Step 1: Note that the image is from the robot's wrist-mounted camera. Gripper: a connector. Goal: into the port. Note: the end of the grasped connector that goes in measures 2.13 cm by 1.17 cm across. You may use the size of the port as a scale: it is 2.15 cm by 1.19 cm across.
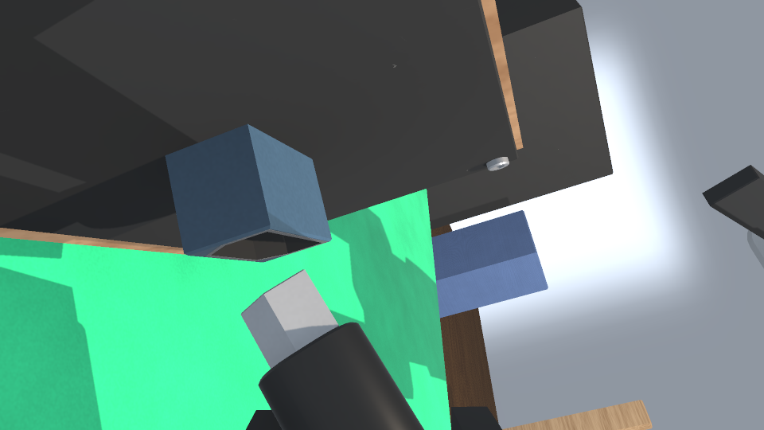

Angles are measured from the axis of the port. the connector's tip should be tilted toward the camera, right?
yes
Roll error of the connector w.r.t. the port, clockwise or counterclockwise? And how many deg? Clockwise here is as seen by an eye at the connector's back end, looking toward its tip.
clockwise, 19.8°
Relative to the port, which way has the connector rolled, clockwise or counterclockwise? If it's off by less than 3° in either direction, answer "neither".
clockwise
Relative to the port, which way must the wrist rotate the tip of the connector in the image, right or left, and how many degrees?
Right, 16.7 degrees
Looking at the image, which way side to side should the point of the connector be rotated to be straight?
Right
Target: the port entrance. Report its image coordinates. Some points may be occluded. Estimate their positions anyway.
(266, 247)
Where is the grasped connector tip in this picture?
(281, 301)
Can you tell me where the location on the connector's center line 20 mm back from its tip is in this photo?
(344, 409)
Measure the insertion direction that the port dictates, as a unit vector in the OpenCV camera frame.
[-0.25, -0.95, 0.20]
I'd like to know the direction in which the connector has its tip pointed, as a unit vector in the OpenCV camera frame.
[-0.54, -0.80, 0.28]
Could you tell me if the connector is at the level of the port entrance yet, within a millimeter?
no
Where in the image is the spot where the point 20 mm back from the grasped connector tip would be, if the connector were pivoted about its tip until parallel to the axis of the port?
(309, 425)
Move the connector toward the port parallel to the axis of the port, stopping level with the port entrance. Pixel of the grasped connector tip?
(269, 248)
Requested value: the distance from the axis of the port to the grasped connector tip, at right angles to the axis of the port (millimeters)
1.0 mm
